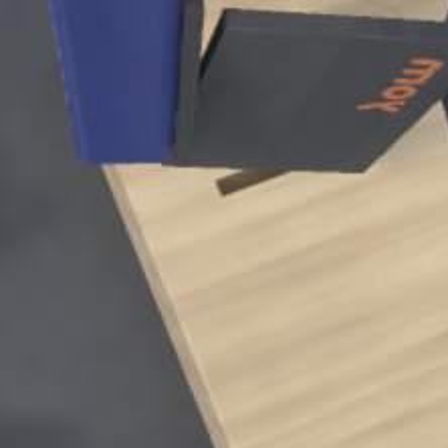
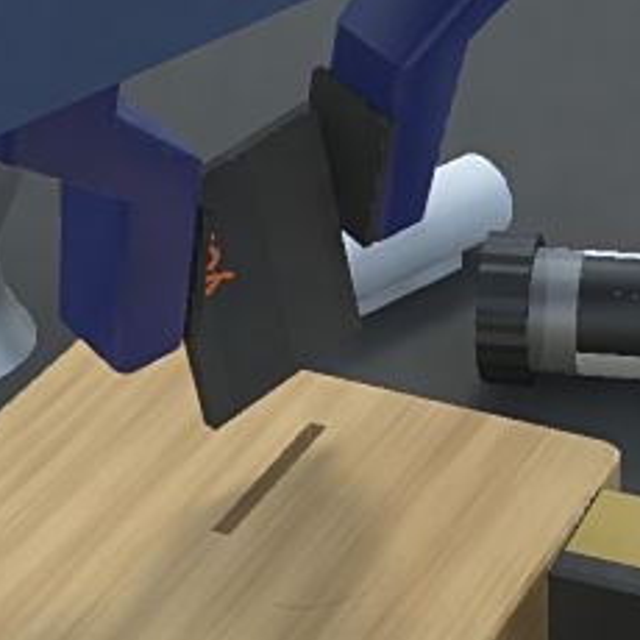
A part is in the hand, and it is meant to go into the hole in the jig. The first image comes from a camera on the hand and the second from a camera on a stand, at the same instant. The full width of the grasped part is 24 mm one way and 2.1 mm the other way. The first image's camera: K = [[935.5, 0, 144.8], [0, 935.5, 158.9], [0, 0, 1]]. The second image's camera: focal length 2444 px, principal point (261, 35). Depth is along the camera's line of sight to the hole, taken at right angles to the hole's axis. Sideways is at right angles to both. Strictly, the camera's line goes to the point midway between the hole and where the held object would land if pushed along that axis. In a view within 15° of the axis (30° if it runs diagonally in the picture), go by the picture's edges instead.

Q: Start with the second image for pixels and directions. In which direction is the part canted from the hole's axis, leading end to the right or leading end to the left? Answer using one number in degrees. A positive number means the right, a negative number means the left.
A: 7

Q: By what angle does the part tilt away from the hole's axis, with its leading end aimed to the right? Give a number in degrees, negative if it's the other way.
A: 7

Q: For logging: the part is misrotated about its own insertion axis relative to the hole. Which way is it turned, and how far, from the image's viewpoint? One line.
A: clockwise 20 degrees

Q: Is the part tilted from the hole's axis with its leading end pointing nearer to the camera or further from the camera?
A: further

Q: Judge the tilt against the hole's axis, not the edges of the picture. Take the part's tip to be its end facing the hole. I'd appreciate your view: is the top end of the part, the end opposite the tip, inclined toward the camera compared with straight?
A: Yes

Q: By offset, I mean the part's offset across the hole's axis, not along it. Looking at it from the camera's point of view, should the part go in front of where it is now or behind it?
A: front

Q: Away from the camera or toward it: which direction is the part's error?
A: Away from the camera.
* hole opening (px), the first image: (306, 156)
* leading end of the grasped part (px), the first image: (263, 162)
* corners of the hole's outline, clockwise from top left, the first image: (214, 180), (387, 117), (396, 133), (221, 197)
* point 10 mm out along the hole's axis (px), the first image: (320, 122)
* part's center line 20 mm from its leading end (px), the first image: (317, 87)
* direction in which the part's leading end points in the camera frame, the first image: [-0.15, 0.36, 0.92]
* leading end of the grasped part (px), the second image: (285, 376)
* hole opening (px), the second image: (270, 476)
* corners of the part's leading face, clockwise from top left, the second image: (204, 425), (350, 322), (362, 328), (216, 432)
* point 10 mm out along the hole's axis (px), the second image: (265, 404)
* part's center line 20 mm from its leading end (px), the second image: (253, 238)
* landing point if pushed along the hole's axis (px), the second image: (289, 438)
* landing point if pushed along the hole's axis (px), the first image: (254, 189)
